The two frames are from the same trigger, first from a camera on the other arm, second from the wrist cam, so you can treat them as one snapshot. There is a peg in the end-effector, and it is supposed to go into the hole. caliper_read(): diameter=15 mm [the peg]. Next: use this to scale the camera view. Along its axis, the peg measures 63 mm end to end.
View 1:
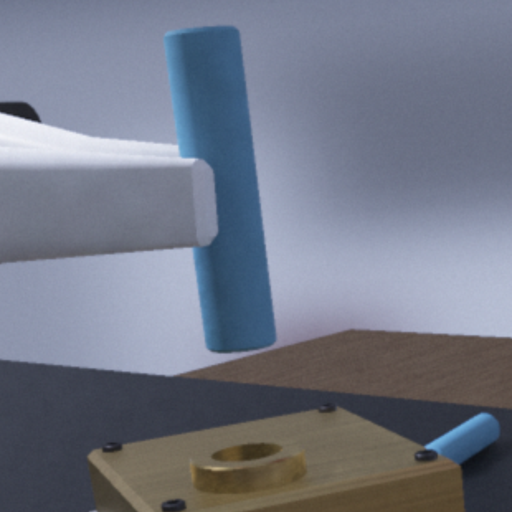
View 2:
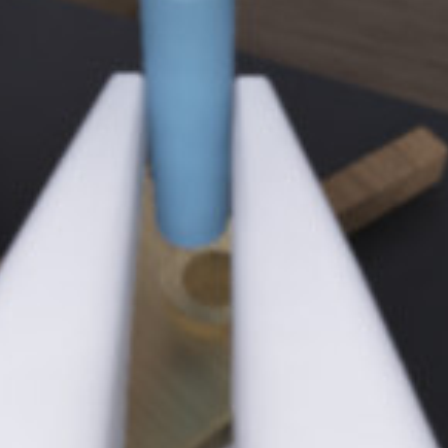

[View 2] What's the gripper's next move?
Move the peg 5.1 mm to the right. Then slide it straight in.
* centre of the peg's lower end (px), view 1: (242, 347)
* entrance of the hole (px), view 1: (246, 452)
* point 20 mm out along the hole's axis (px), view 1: (234, 359)
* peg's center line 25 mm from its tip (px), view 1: (226, 226)
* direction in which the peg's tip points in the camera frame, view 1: [0.09, 0.95, 0.30]
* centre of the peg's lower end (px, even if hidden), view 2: (192, 220)
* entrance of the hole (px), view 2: (216, 278)
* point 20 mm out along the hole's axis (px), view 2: (217, 223)
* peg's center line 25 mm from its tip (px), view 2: (190, 136)
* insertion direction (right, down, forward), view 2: [-0.06, 0.73, 0.68]
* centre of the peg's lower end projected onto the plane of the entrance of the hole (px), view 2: (192, 279)
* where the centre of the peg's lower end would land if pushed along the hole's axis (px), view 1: (255, 445)

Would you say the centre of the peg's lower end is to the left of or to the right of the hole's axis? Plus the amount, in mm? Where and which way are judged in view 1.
2.0 mm right

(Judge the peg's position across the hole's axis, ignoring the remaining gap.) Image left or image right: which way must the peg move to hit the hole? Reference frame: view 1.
Image left

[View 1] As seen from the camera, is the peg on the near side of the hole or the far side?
far

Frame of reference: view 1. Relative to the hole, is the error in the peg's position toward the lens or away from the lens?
Away from the lens
